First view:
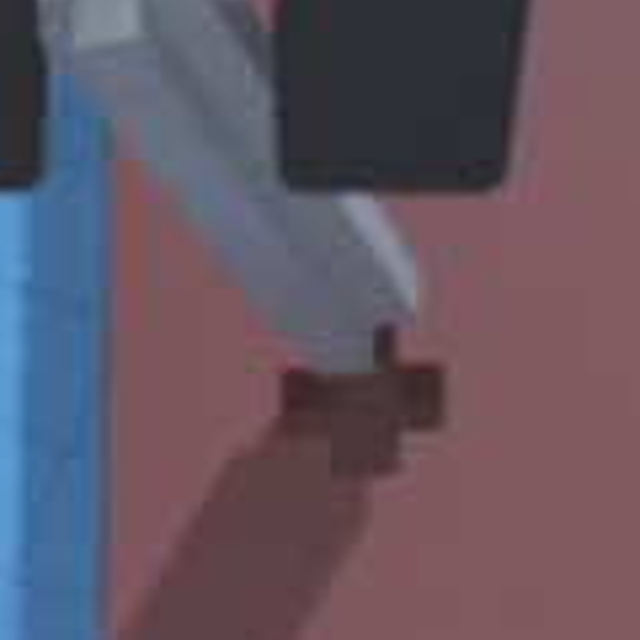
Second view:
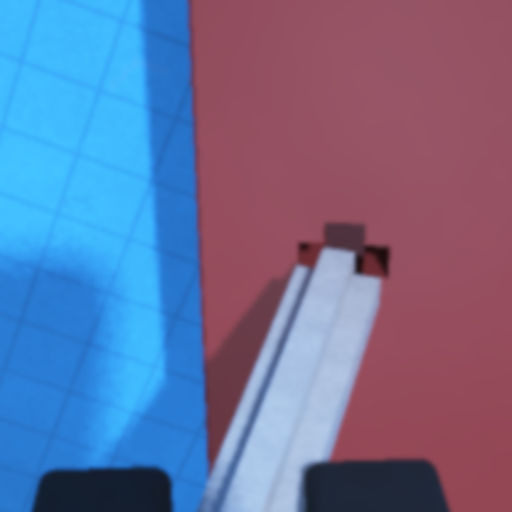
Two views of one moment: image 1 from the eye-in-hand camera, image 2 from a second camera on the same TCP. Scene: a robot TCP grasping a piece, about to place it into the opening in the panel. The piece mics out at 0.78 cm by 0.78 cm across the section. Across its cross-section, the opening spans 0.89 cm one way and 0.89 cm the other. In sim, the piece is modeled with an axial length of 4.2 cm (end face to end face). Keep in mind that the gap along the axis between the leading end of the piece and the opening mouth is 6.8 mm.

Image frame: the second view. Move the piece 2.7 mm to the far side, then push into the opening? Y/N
No. Tilt the piece's back end 10 degrees right, pivoting on its tip. Then make that move, and push it straight in.
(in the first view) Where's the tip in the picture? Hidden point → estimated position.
(349, 306)
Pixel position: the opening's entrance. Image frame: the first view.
(362, 399)
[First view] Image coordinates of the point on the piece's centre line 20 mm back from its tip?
(244, 158)
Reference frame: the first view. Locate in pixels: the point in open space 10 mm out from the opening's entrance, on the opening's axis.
(349, 332)
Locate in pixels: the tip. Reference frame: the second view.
(339, 280)
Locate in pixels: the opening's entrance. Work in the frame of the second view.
(343, 260)
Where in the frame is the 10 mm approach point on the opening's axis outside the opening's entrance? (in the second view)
(339, 326)
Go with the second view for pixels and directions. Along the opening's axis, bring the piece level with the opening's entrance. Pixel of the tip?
(342, 237)
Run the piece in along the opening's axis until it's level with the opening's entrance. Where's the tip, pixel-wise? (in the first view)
(357, 352)
